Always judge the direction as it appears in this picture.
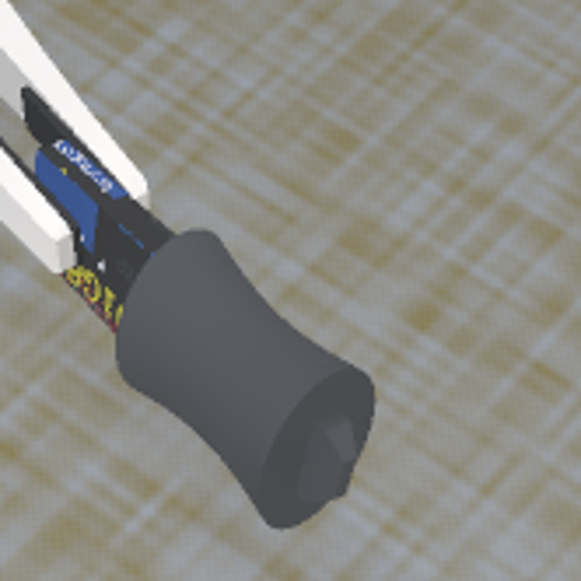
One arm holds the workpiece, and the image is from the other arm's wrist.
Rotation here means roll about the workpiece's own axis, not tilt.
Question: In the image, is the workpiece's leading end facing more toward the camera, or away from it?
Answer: toward

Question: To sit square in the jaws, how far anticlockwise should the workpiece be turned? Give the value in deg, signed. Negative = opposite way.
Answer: 14.9
